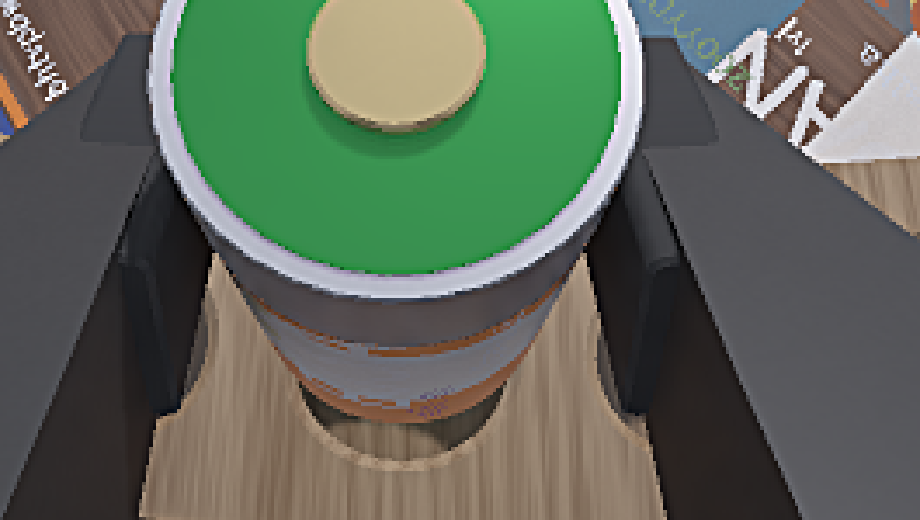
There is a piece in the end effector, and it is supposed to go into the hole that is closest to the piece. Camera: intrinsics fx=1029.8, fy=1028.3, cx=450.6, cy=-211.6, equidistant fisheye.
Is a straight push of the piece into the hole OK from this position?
Yes. It's lined up and straight, so slide it straight in.
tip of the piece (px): (401, 289)
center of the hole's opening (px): (401, 356)
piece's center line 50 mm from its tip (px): (397, 123)
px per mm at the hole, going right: 6.5
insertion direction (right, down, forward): [-0.04, 0.67, 0.74]
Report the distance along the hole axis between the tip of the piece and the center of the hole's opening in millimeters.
Hard to tell from nearly end-on: about 37 to 55 mm. A look from the side would settle it.
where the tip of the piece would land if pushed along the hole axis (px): (401, 355)
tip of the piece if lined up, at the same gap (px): (401, 290)
